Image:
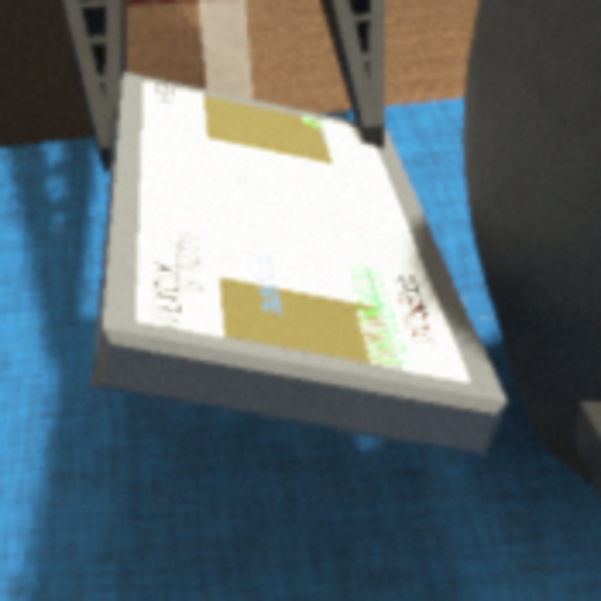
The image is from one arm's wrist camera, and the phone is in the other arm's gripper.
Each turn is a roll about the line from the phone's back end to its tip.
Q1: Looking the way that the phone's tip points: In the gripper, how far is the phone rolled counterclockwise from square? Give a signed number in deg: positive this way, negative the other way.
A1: 17
